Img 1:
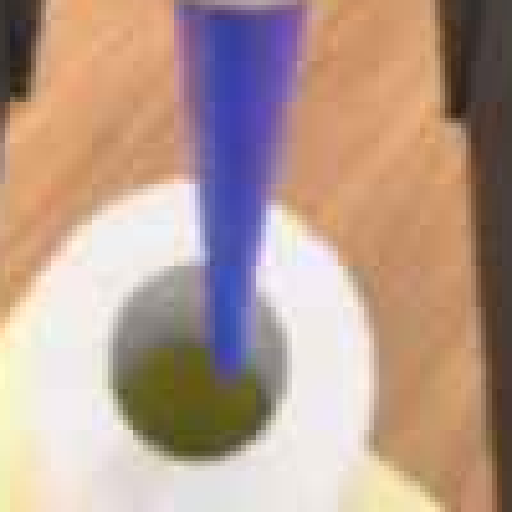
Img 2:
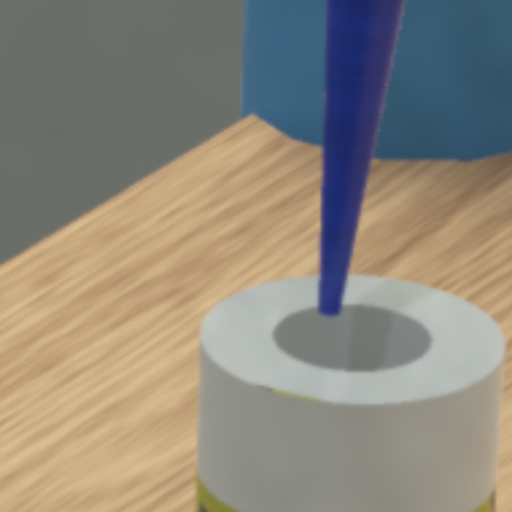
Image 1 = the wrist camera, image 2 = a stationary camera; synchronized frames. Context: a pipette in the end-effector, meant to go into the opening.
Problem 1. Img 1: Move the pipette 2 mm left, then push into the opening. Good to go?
Not yet. Swing the pipette's back end 4 degrees right, pivoting on its leading end. Then make that move, and slide it straight in.
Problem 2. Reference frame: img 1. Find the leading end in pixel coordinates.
(227, 356)
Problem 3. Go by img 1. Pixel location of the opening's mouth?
(198, 357)
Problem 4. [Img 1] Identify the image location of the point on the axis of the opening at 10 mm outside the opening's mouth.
(208, 289)
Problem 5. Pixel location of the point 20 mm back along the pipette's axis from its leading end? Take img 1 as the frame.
(233, 197)
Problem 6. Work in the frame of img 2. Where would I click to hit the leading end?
(329, 311)
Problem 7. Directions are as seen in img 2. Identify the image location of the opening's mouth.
(352, 337)
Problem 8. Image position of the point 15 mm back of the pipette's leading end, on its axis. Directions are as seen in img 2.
(347, 150)
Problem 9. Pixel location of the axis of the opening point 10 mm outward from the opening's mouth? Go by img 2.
(357, 229)
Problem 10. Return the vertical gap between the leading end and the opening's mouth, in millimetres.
2
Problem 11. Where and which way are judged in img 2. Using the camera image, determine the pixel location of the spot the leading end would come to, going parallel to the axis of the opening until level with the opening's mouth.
(328, 334)
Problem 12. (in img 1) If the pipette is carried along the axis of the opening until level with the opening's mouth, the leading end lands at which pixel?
(224, 370)
